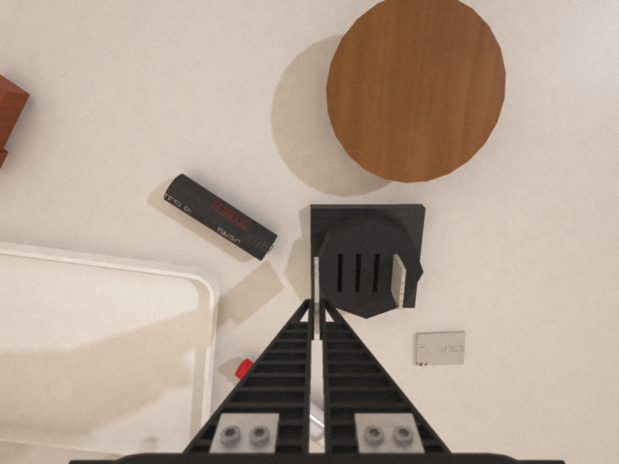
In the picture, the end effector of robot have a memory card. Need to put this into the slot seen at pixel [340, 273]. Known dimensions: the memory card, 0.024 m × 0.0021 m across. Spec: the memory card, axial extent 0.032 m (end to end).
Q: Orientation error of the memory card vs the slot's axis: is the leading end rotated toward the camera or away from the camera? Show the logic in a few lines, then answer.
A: If it were straight, the memory card would be seen about 27° from end-on
It's seen about 44° from end-on
Its back end leans 44 - 27 = 17° away from the camera, so its leading end points toward the camera
Final answer: Toward
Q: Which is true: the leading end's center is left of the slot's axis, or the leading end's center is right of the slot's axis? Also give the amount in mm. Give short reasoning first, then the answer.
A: Leading end at [316, 272], slot at [340, 273]
Gap along the axis ≈ 6.0 mm
Pushed straight in, it lands at [316, 268]
Its miss has a component of 23.2 px left
Scale that way ≈ 1.74 px/mm
Offset = 23.2 / 1.74 = 13.3 mm
Final answer: 13.3 mm left
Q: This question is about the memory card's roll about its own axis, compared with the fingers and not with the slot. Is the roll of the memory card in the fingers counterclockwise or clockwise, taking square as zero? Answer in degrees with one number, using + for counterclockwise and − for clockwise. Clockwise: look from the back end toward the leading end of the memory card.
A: 0
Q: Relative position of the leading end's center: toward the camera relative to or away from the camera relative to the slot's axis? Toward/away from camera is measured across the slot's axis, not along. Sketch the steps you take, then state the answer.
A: Leading end at [316, 272], slot at [340, 273]
Gap along the axis ≈ 6.0 mm
Pushed straight in, it lands at [316, 268]
Its miss has a component of 7.1 px toward the camera
Scale that way ≈ 1.56 px/mm
Offset = 7.1 / 1.56 = 4.6 mm
Final answer: Toward
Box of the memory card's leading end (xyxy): [314, 256, 318, 287]
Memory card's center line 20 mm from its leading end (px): [316, 300]
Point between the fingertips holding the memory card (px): [316, 303]
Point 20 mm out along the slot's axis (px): [342, 291]
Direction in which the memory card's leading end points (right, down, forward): [-0.01, -0.61, 0.79]
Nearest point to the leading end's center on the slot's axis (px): [340, 278]
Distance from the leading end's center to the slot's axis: 14.1 mm
